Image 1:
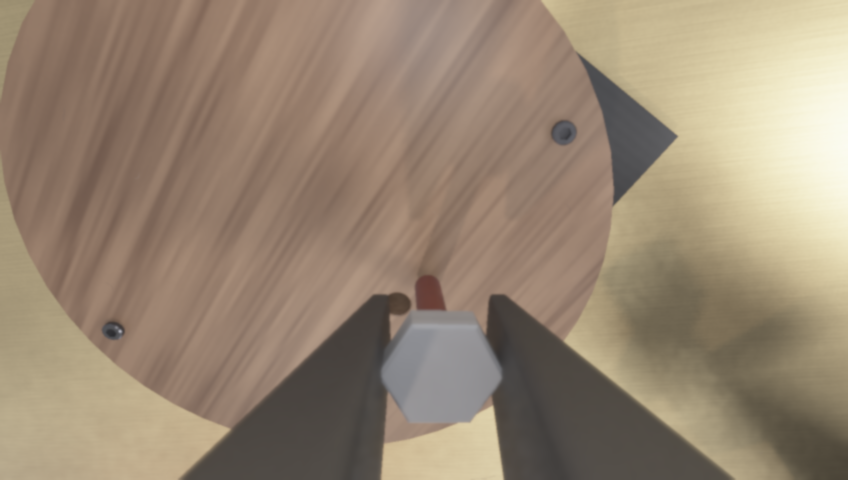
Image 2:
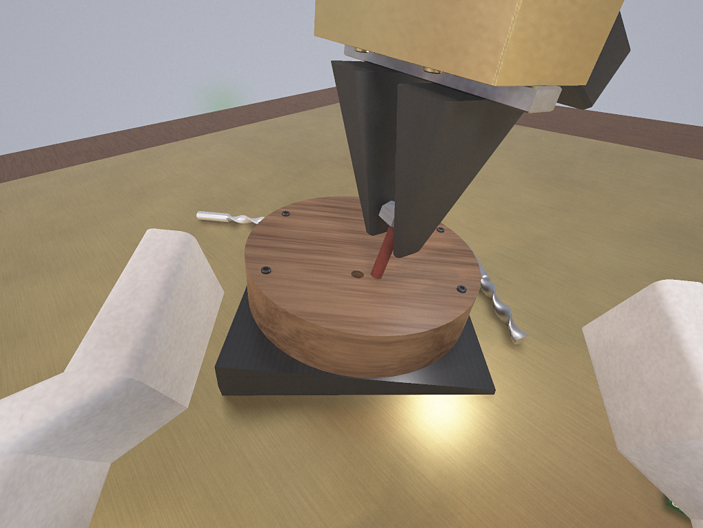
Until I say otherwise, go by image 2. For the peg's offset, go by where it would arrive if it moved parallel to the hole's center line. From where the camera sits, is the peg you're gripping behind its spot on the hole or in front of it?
In front

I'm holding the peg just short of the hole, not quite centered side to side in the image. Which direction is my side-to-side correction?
Leftward.

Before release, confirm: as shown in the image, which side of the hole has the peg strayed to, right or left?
Right

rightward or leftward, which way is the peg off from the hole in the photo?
rightward

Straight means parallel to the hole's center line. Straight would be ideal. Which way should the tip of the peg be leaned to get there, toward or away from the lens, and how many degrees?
Away from the lens, 5°

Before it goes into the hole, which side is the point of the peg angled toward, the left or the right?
It's angled toward the left.

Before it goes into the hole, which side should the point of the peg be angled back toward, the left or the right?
It should be angled back toward the right.

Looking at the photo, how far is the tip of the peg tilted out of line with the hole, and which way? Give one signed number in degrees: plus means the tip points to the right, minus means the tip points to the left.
-10°
